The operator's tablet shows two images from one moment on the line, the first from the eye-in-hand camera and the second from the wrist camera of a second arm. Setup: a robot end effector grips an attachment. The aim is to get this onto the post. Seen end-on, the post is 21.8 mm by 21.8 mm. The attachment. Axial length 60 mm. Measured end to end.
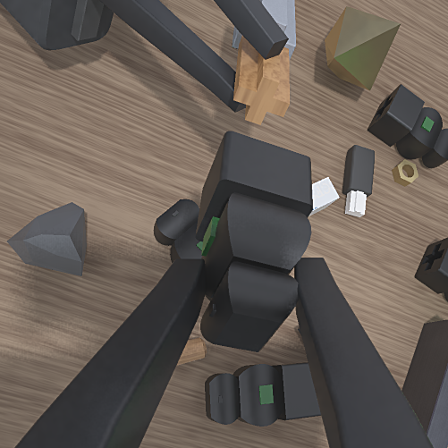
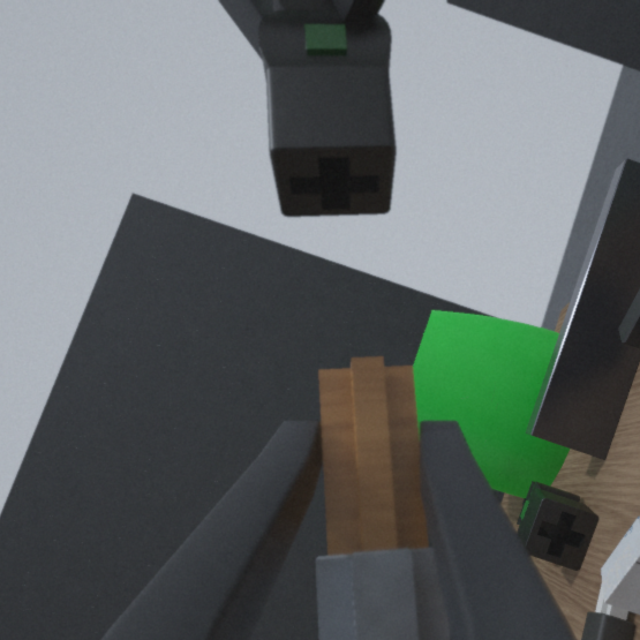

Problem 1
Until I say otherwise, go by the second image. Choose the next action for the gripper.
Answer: Move the attachment 4 mm to the right and 3 mm further from the camera. Then slide it straight on.

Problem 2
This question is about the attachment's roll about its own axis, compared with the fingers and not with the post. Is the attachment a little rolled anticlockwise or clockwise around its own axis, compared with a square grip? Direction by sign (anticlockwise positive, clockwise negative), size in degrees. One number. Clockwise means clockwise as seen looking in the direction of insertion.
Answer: -22.8
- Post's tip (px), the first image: (261, 102)
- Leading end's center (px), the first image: (255, 175)
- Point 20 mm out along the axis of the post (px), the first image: (260, 133)
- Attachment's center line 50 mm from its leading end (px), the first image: (248, 300)
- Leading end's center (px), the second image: (335, 185)
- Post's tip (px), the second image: (365, 372)
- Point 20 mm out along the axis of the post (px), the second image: (360, 294)
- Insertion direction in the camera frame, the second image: [0.08, 0.97, -0.23]
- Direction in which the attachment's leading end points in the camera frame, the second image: [0.09, 0.97, -0.23]
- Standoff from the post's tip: 48 mm
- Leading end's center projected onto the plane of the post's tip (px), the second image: (346, 369)
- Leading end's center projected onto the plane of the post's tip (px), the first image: (259, 90)

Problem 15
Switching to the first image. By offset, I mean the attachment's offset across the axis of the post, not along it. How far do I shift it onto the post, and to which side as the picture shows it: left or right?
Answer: 1 mm to the right

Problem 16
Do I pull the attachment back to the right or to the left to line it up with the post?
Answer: right
